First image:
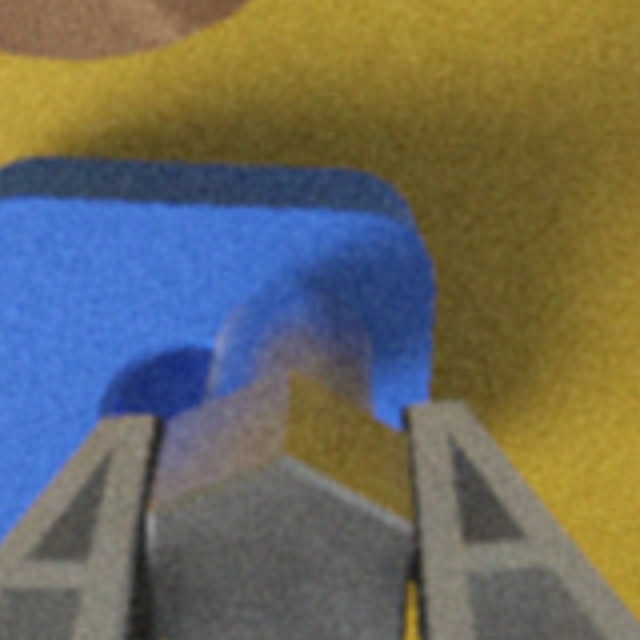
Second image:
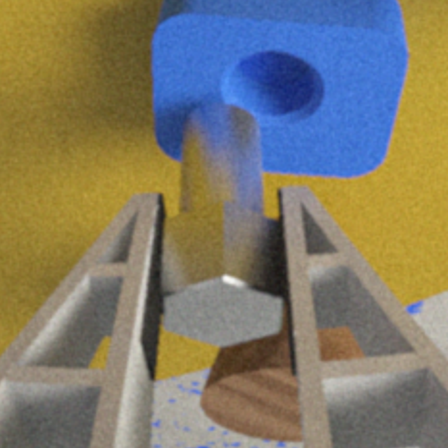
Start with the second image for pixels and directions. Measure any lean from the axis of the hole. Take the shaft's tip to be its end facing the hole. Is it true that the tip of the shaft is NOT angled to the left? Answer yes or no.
no
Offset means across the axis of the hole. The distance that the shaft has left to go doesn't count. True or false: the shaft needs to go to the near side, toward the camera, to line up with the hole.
True
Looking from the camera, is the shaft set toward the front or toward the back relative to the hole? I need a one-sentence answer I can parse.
It is set toward the back.
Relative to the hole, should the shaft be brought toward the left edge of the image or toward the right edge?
It should be brought toward the right edge.
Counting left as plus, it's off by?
9 mm
